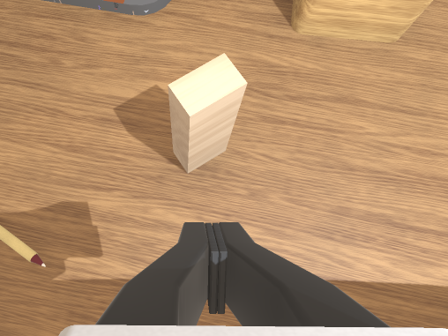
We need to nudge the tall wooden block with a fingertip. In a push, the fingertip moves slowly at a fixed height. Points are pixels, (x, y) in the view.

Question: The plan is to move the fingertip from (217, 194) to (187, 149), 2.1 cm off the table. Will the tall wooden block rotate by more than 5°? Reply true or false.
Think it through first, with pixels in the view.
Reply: In the view, it goes mostly up.
The center of mass is at (202, 124). Projected to the push's height, it's at (200, 143).
The push's line passes left of the center of mass.
Pushing up, left of the center of mass, turns it clockwise.
Answer: true
